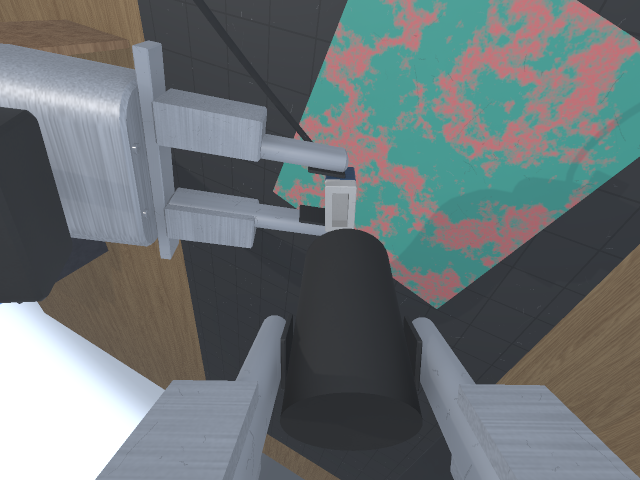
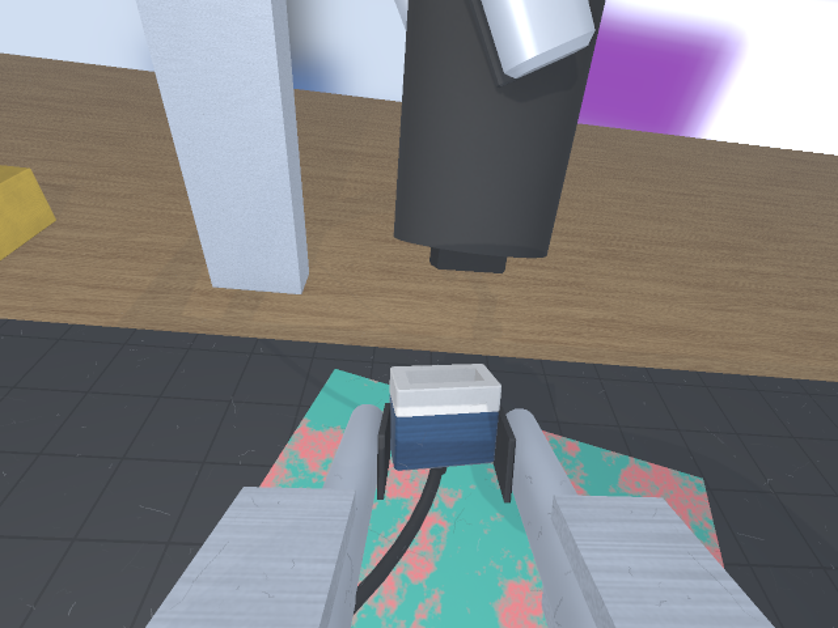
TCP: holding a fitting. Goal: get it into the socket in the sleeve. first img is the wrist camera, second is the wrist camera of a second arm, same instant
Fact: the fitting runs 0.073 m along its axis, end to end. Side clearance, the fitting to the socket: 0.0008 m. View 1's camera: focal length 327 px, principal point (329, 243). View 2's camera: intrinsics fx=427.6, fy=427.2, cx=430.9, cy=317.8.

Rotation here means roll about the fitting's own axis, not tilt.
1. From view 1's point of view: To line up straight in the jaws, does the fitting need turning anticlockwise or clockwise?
clockwise
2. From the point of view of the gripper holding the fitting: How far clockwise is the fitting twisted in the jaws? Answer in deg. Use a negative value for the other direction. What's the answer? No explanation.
-6
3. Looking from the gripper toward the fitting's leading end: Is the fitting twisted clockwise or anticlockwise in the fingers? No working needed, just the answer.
anticlockwise
